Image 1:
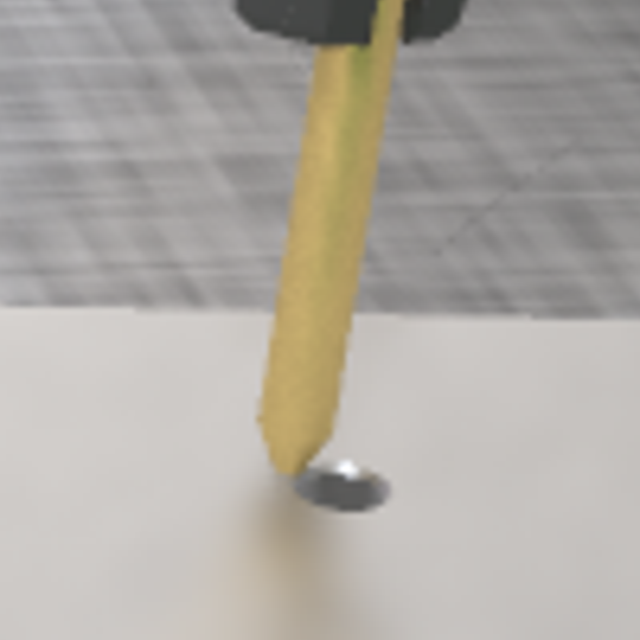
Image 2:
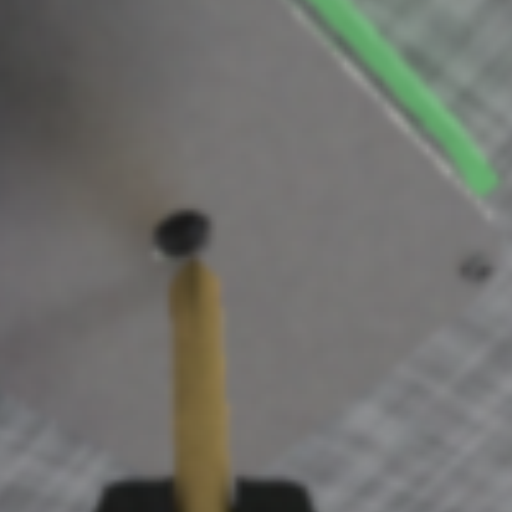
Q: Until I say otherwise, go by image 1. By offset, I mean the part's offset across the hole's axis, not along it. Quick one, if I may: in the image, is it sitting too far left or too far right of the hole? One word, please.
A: left
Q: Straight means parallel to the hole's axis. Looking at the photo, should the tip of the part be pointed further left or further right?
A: It should be pointed further right.
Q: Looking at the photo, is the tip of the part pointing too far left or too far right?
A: It's pointing too far left.
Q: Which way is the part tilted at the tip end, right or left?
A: Left
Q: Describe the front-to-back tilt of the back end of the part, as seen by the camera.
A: Leaning away from the camera
